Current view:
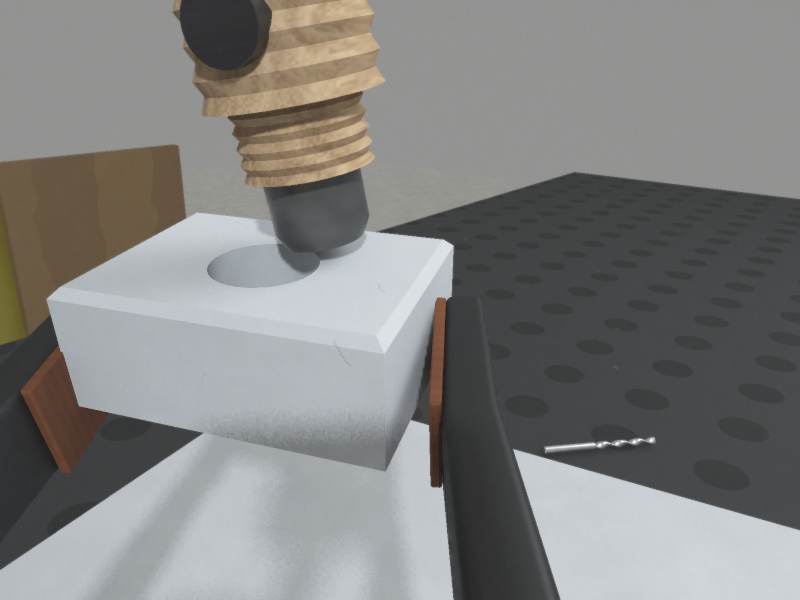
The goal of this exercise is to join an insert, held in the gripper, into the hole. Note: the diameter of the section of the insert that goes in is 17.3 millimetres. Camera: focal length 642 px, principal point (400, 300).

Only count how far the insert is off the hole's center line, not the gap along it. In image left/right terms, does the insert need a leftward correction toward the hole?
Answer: Yes
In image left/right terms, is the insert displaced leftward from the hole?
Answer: No
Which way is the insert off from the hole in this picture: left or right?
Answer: right
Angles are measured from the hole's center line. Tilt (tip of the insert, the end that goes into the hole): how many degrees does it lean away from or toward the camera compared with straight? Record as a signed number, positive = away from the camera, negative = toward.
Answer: -4°
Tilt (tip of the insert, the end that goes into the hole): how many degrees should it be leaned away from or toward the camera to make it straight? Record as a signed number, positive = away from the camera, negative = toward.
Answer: 4°
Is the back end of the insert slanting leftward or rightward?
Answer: It slants leftward.
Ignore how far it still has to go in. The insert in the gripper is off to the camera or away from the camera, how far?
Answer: Away from the camera, 3.5 mm.
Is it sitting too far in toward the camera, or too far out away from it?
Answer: Too far out away from it
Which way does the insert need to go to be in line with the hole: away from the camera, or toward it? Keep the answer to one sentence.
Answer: It needs to go toward the camera.
